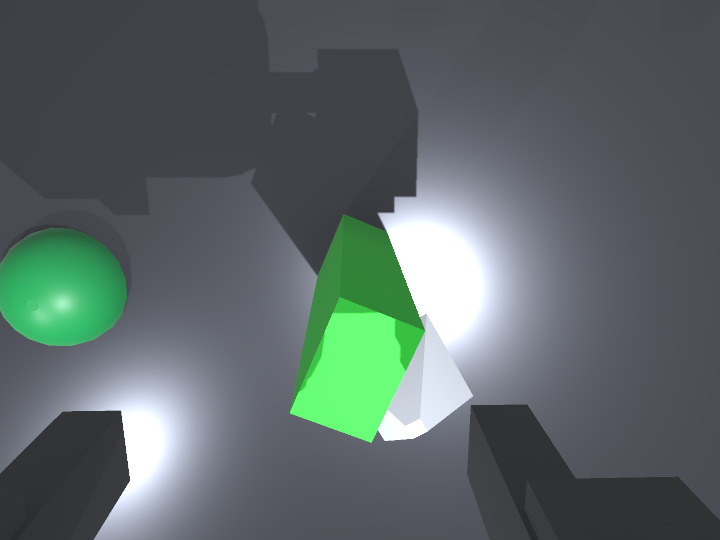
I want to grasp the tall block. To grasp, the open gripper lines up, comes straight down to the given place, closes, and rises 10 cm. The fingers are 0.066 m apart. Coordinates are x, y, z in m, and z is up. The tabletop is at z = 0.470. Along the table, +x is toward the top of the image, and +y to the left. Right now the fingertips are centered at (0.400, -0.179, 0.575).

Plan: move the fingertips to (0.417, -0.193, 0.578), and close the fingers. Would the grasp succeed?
No
